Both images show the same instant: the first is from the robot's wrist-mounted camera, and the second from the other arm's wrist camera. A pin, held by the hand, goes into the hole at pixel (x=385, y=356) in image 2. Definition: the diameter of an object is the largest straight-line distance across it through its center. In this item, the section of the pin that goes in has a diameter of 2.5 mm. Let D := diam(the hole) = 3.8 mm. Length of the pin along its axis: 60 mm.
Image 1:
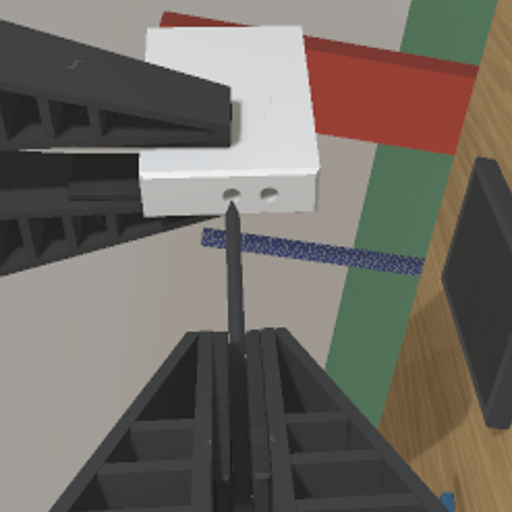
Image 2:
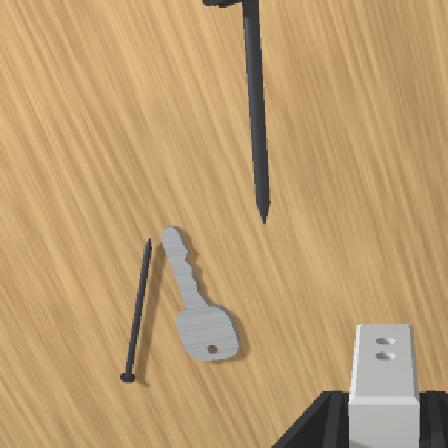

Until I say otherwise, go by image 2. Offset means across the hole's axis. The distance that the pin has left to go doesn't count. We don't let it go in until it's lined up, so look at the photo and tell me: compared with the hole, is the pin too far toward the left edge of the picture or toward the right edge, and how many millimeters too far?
Toward the left edge, 20.6 mm
